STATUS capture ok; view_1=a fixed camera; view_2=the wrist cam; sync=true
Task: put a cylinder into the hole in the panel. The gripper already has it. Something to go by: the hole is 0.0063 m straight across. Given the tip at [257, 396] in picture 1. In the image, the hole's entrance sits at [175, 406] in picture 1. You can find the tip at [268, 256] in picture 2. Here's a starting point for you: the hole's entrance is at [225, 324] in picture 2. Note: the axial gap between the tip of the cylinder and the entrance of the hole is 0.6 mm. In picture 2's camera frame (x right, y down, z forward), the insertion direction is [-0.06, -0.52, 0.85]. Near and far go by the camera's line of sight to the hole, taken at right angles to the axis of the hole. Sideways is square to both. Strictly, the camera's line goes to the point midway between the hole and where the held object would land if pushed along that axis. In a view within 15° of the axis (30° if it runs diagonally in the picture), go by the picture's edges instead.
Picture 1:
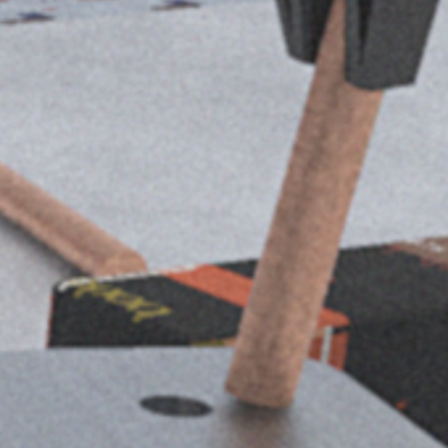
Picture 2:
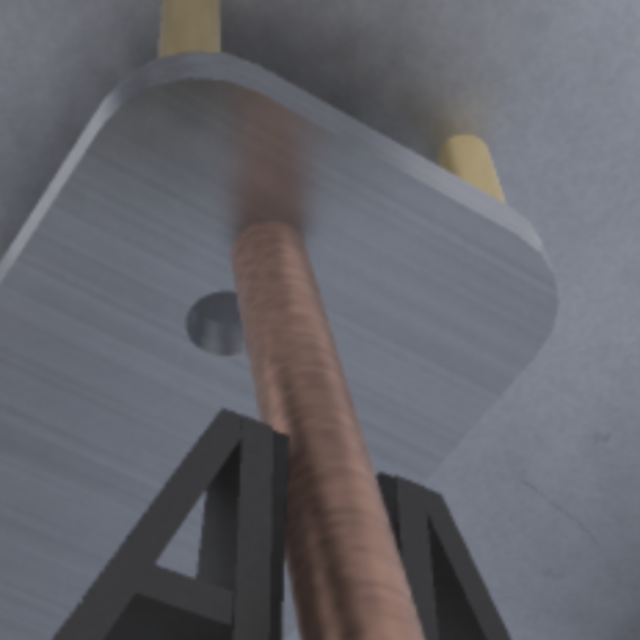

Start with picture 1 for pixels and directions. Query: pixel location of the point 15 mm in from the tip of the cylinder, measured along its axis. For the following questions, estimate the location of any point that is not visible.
[305, 232]
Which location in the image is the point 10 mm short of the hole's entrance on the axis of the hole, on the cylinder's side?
[189, 297]
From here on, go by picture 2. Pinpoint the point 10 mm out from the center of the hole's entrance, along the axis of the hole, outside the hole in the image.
[226, 403]
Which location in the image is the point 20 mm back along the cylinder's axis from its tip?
[300, 387]
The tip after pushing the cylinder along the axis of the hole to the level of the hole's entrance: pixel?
[268, 252]
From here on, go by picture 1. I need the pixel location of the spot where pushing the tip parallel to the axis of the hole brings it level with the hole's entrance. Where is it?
[256, 402]
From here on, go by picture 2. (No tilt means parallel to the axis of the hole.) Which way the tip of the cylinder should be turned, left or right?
It should be turned to the right.
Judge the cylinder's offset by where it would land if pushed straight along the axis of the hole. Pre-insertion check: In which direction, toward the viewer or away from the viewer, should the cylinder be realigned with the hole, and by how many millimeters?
Away from the viewer, 6.7 mm
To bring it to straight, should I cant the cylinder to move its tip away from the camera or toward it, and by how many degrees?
Tip toward the camera, 8°
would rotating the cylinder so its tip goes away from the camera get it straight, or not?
no
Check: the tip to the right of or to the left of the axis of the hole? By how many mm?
Right, 3.5 mm
